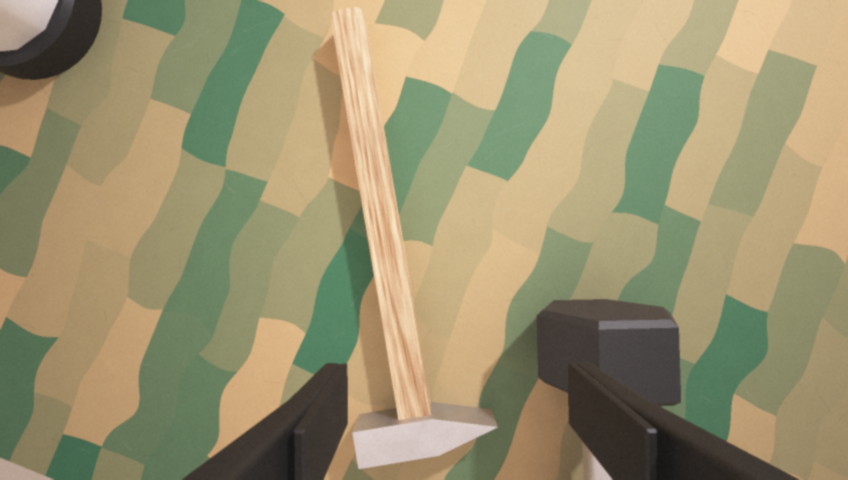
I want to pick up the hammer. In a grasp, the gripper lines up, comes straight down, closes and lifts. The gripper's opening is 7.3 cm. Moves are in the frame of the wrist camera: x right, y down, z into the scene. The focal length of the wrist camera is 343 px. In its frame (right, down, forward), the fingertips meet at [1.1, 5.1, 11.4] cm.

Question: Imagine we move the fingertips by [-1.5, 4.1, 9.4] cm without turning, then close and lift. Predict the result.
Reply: It's held firmly, and lifts cleanly.

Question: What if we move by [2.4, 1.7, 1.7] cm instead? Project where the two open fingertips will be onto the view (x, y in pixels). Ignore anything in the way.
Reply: [420, 418] and [610, 417]

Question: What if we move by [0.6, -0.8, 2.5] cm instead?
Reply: [376, 347] and [557, 346]

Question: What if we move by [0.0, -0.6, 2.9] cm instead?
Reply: [363, 348] and [538, 348]

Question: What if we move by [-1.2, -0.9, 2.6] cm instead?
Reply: [331, 342] and [510, 341]

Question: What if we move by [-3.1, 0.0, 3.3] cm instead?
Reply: [292, 359] and [462, 358]

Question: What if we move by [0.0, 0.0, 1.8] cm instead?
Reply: [358, 372] and [548, 372]

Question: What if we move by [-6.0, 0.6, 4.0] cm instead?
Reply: [233, 366] and [395, 366]

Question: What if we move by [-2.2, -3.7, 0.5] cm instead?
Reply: [287, 281] and [498, 280]
